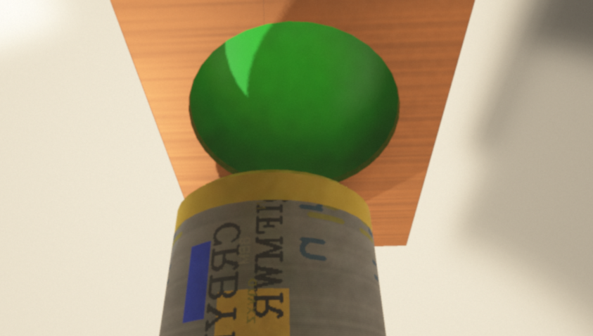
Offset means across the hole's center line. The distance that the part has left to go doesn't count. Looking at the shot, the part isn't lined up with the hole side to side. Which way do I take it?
Right

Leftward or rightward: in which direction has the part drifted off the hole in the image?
Leftward

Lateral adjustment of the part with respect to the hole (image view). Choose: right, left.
Right

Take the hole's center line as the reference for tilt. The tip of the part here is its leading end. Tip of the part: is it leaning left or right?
Left.

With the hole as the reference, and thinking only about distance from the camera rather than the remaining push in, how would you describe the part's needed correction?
Closer to the camera

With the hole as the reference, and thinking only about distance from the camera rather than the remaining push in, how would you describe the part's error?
Further from the camera than the target

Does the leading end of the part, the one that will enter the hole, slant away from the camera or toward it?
toward
